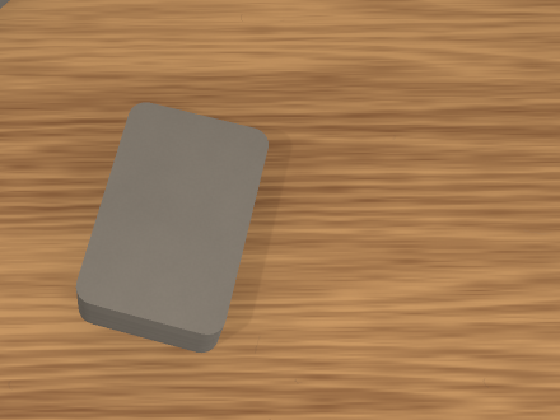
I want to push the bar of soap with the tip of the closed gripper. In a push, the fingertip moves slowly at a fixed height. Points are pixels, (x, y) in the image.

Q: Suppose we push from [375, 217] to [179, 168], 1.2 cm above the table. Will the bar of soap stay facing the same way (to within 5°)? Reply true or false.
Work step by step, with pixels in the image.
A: In the image, it goes mostly left.
The center of mass is at [173, 225].
The push's line passes above the center of mass.
Pushing left, above the center of mass, turns it counterclockwise.
Answer: false
